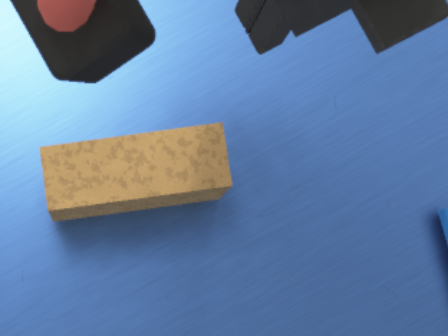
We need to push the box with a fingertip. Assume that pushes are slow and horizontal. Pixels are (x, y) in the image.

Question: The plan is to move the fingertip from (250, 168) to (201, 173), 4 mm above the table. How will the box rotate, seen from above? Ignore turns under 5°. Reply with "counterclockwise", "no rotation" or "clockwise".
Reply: no rotation

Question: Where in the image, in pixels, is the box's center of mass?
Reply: (133, 174)
